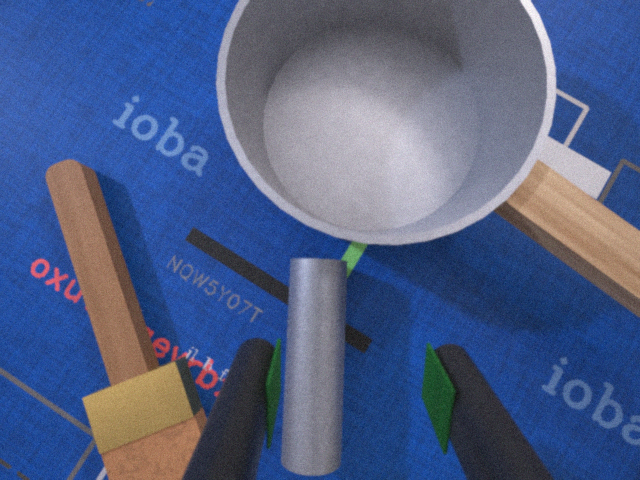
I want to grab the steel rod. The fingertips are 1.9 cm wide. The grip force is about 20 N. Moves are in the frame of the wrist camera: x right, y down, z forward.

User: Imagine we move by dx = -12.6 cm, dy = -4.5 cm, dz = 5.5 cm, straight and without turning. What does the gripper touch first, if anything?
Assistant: Nothing

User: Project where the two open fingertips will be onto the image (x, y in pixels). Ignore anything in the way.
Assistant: [16, 226] and [112, 228]

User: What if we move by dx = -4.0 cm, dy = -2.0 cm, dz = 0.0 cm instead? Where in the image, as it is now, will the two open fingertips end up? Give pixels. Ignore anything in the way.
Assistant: [149, 301] and [292, 305]

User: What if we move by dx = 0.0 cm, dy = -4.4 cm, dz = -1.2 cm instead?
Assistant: [276, 220] and [435, 225]
